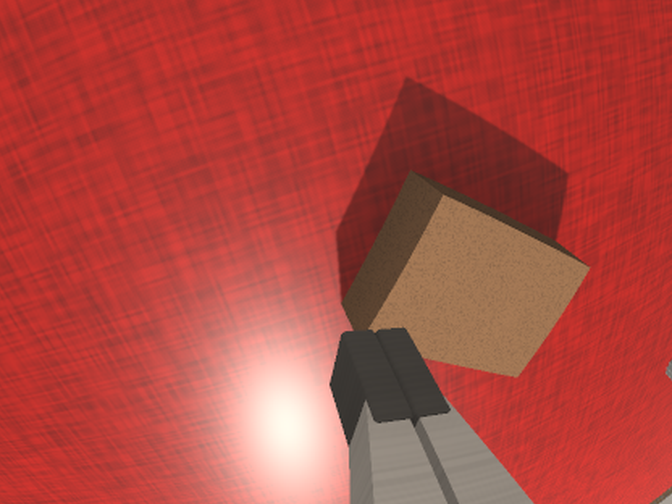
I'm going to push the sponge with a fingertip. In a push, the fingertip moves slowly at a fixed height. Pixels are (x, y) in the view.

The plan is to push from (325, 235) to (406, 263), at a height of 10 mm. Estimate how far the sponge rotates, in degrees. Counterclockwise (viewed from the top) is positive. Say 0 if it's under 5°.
0

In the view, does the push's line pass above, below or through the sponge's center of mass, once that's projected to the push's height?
Through it

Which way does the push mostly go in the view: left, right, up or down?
right
